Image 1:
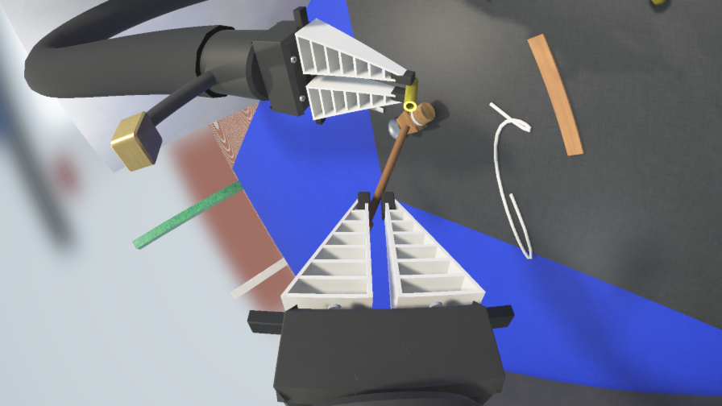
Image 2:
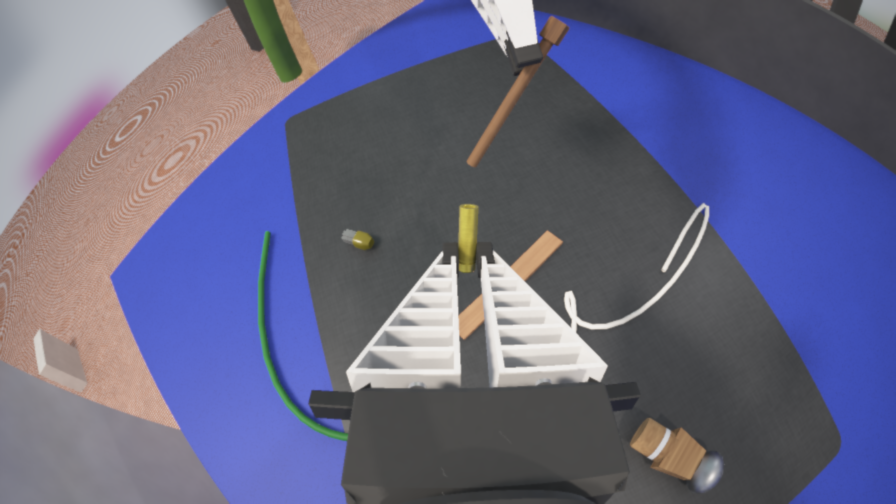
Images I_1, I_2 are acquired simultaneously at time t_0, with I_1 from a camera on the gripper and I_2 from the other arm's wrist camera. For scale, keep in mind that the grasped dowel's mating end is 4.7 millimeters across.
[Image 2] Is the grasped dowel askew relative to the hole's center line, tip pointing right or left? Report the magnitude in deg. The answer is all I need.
Left, 27°

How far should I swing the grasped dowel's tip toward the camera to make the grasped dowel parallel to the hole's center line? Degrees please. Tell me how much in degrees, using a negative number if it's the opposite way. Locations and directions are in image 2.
16

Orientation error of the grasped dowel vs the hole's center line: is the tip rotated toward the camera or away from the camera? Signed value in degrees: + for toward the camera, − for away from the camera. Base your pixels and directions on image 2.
-16

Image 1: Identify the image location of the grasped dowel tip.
(406,126)

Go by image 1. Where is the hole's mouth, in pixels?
(410,106)

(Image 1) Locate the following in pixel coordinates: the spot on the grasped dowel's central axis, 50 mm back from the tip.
(373,206)

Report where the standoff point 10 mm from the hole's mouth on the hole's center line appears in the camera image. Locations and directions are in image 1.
(409,116)

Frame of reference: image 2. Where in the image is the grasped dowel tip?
(471,163)

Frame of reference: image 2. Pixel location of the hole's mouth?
(469,206)

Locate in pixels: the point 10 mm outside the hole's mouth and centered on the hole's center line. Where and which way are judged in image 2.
(469,183)

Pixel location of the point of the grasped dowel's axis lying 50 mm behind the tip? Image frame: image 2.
(536,59)

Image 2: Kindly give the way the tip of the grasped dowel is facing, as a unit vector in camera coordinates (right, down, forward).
[-0.45, 0.69, 0.57]

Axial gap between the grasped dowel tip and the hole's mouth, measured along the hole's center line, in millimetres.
18 mm

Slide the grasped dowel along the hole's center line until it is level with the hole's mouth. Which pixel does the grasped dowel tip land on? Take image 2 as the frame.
(470,207)

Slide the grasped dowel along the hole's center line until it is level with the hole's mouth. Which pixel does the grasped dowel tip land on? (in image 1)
(408,106)
